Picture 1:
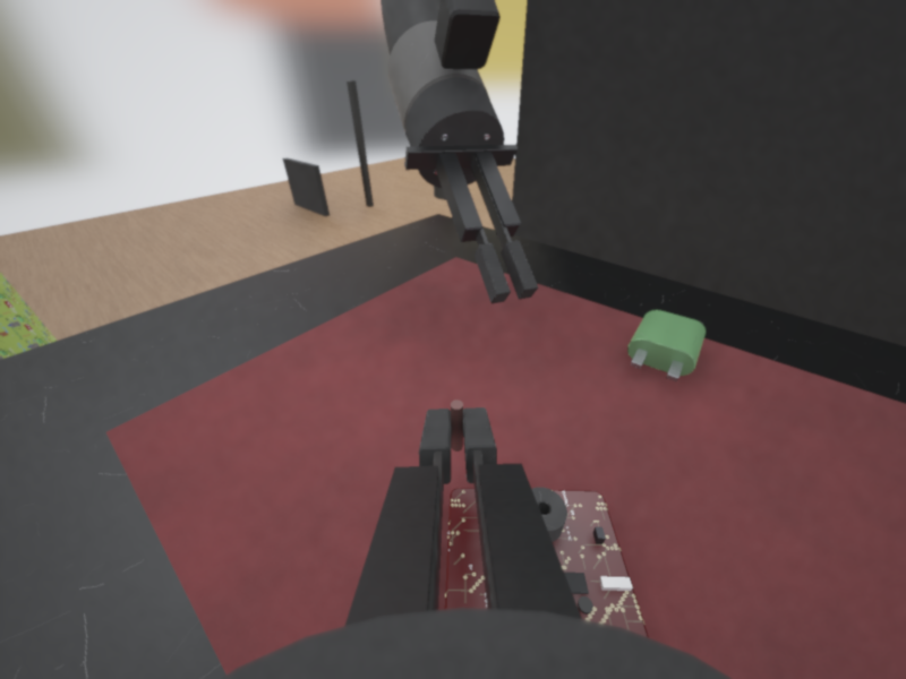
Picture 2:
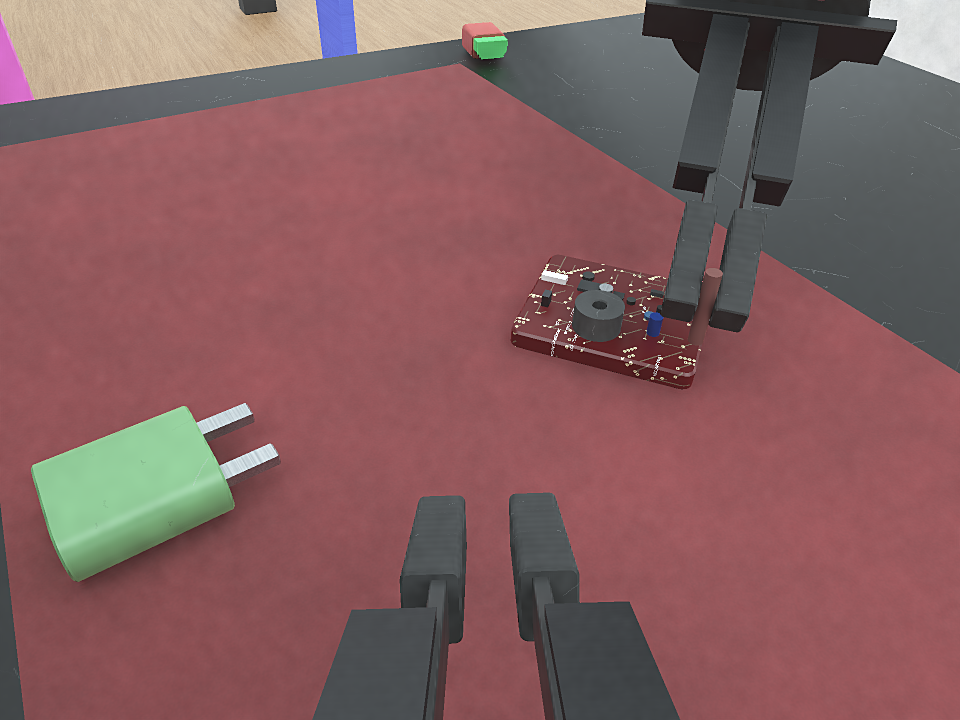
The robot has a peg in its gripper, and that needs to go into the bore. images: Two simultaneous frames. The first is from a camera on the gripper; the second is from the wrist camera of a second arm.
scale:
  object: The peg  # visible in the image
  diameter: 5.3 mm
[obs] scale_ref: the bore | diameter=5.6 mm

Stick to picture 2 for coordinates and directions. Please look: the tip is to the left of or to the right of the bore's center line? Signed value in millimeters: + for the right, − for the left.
+36
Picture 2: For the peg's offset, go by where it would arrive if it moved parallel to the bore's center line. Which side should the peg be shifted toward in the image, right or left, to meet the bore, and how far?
Left, 36 mm
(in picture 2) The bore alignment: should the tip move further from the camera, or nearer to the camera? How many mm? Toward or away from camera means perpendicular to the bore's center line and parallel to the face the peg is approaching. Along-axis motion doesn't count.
25 mm further
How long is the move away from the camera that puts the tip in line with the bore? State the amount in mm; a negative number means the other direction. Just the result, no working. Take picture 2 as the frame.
+25
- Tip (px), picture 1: (457, 446)
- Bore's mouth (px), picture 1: (543, 507)
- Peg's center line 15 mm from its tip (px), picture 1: (457, 425)
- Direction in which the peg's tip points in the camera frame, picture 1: [0.01, 0.81, 0.59]
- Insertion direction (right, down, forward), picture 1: [0.02, 0.81, 0.59]
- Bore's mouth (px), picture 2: (599, 304)
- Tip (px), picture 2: (695, 340)
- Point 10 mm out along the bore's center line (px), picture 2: (603, 283)
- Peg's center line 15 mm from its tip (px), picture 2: (705, 305)
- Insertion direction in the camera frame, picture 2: [-0.02, 0.75, 0.66]
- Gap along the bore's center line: 11 mm
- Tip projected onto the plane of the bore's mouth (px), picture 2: (688, 364)
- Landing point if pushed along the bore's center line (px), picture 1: (457, 460)
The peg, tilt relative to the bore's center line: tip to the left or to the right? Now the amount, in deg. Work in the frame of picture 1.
0°
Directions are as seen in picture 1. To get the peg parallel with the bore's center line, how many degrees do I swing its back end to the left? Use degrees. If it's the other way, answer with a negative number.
0
